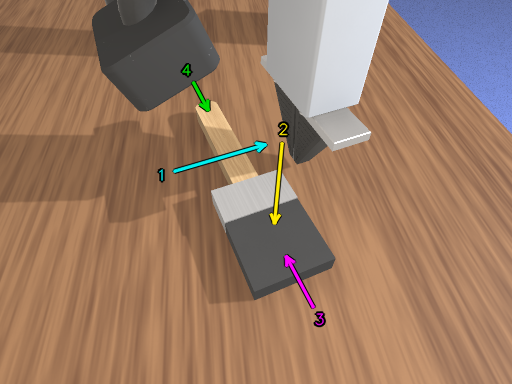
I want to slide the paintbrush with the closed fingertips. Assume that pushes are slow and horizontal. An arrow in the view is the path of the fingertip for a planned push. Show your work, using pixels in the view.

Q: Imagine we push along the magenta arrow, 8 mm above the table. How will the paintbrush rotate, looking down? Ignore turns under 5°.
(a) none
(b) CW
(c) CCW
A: Center of mass: [249, 191]
Path: [313, 306] to [286, 256]
Looking along the push, its line passes 1 mm right of the center of mass.
That leaves almost no lever to turn it.
Answer: a
